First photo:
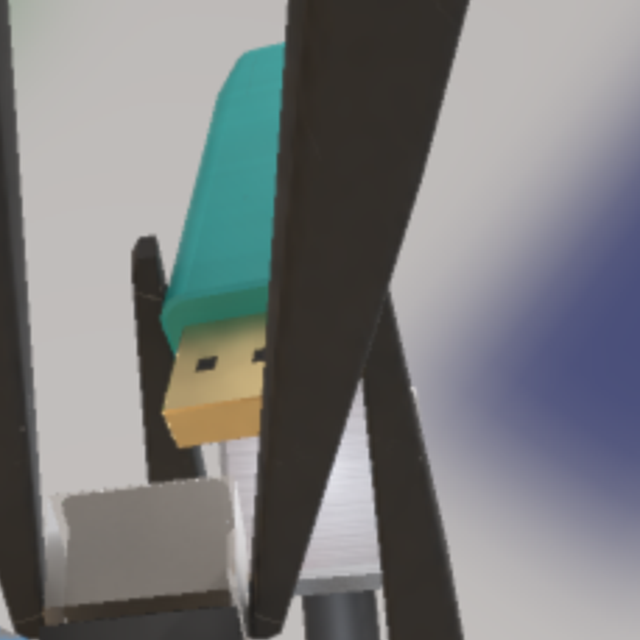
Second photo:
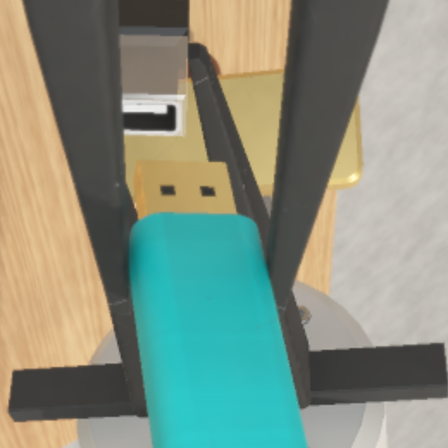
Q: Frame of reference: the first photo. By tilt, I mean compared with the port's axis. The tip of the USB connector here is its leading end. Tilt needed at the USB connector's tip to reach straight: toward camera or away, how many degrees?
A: Toward, 1.6°
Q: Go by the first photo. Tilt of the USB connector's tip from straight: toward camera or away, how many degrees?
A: Away, 1.6°
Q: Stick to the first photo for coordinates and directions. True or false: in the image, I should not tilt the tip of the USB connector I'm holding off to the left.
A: True
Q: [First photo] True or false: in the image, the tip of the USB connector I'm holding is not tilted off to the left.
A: False
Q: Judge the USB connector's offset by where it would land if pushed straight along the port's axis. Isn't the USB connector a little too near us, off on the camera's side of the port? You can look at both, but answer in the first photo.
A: No
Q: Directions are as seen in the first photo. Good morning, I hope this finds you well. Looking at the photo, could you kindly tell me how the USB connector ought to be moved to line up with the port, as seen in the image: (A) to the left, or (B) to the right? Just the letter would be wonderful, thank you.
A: A
